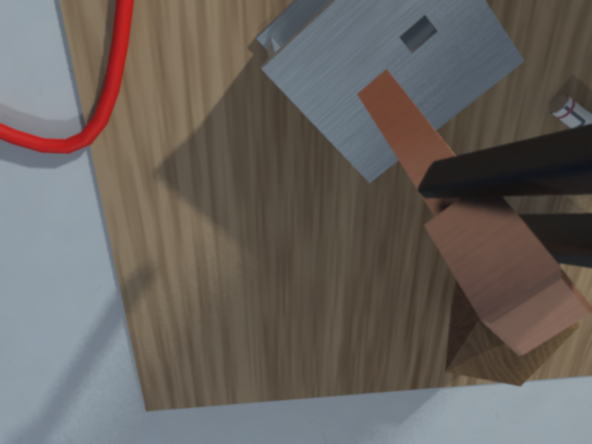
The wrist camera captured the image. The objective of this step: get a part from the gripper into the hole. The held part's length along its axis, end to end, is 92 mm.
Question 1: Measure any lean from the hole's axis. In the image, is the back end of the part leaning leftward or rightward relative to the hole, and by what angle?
Rightward, 5°
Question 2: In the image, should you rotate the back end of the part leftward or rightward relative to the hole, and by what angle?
Leftward, 5°
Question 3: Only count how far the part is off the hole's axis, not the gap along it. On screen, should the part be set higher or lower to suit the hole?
higher
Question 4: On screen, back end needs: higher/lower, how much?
Higher, 6°
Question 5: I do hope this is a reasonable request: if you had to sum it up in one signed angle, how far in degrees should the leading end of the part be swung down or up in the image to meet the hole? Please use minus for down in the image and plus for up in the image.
-6°
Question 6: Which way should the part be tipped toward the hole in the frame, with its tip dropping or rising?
dropping
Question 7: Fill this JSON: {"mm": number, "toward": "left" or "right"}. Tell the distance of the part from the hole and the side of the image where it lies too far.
{"mm": 22.6, "toward": "left"}
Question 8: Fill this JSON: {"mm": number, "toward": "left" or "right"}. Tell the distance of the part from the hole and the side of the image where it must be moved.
{"mm": 22.6, "toward": "right"}
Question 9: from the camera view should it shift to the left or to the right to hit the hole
to the right
